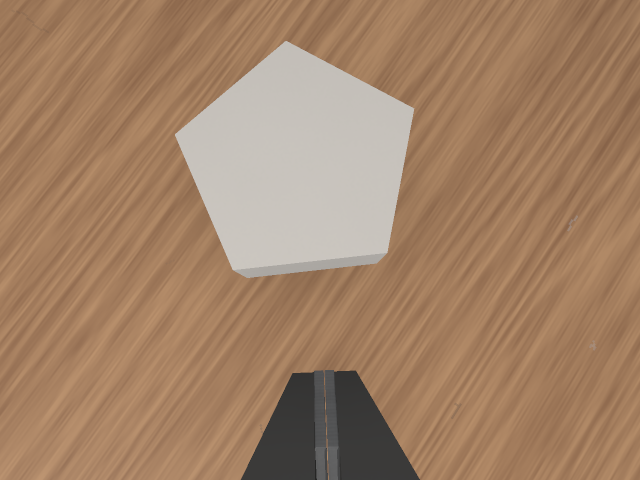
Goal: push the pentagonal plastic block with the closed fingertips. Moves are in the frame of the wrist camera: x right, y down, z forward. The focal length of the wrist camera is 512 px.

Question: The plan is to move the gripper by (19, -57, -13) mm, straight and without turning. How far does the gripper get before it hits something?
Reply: About 31 mm

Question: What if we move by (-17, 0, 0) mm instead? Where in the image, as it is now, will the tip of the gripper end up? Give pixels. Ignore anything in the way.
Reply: (259, 386)

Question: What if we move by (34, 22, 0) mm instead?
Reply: (455, 473)
